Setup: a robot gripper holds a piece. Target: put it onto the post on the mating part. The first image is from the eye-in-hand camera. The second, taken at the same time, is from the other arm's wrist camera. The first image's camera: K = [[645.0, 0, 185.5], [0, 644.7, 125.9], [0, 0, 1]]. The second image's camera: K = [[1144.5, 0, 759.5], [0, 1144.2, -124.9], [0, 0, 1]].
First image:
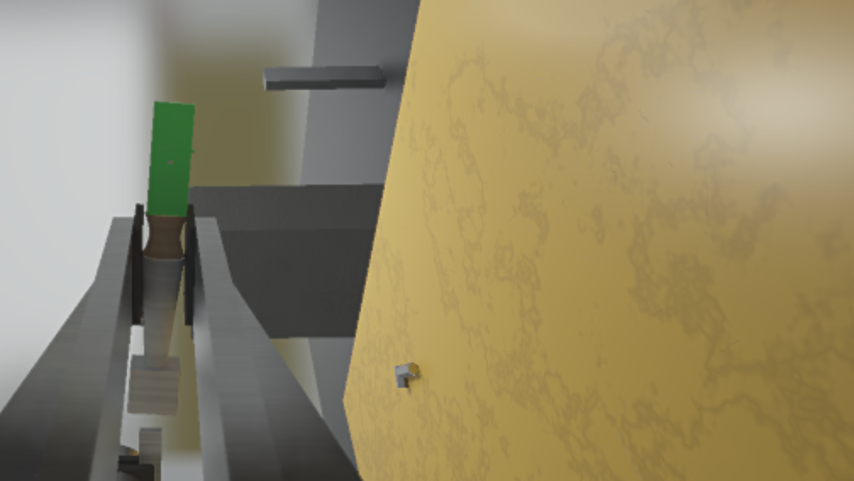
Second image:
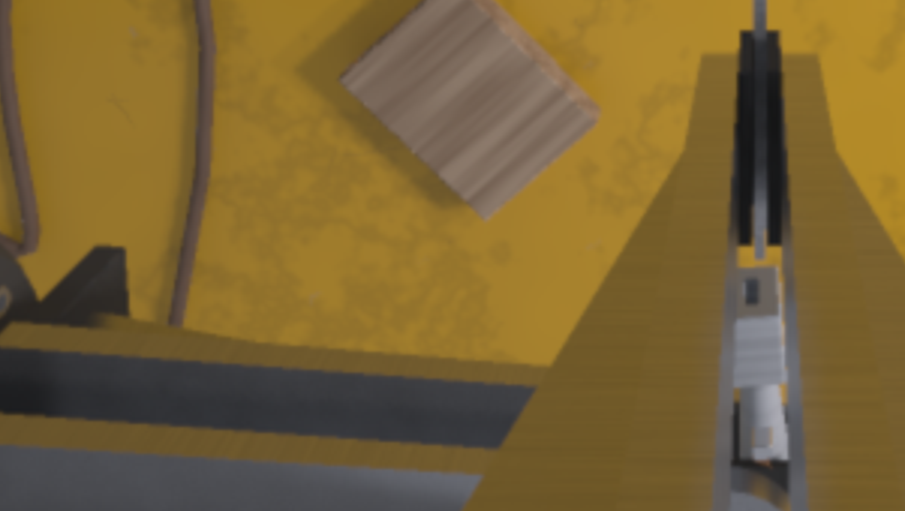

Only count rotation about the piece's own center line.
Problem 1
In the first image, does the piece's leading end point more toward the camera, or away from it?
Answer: Away
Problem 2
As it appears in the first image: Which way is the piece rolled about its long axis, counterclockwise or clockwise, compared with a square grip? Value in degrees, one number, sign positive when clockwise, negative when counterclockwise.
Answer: 0
